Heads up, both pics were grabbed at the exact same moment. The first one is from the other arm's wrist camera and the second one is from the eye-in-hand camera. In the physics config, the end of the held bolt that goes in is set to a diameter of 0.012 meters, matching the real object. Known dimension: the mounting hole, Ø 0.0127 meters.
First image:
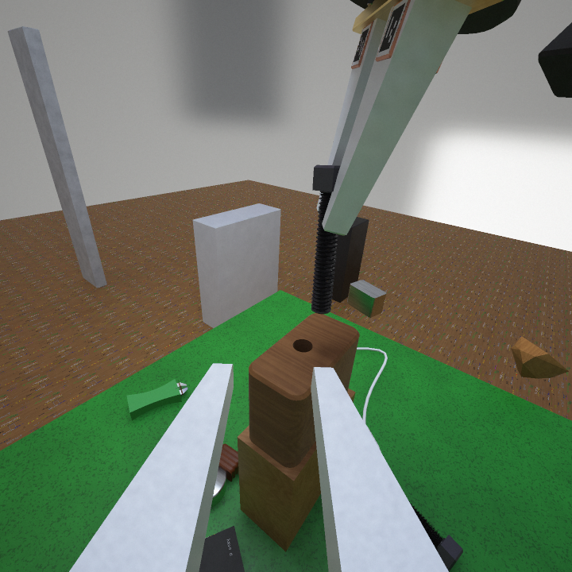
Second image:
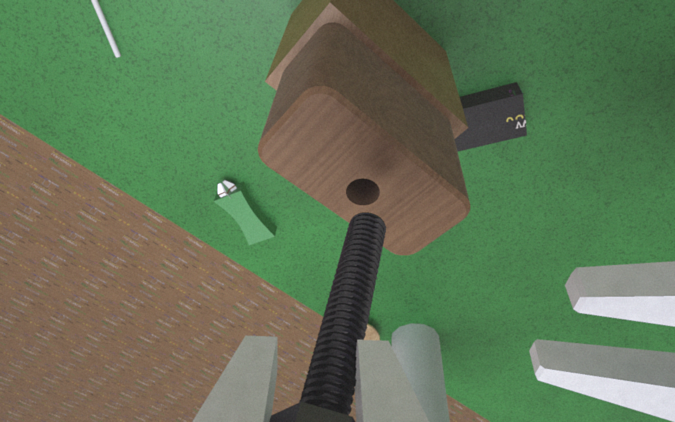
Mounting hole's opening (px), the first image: (302, 345)
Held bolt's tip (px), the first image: (320, 310)
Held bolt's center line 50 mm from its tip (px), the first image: (328, 224)
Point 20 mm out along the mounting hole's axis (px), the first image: (305, 319)
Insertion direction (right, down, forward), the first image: [-0.05, 0.87, 0.49]
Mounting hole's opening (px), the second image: (362, 192)
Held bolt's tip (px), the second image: (367, 225)
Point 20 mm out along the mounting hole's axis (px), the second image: (361, 227)
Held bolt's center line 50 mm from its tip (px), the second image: (335, 360)
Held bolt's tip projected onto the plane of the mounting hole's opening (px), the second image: (368, 174)
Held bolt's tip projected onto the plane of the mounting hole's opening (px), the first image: (316, 347)
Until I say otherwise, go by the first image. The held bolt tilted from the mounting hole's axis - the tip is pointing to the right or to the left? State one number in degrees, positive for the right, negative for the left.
+2
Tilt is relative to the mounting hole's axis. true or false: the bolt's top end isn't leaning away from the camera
false
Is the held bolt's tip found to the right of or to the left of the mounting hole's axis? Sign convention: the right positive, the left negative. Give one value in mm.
+8.5
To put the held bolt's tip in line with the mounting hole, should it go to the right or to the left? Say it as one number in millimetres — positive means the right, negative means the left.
-8.5
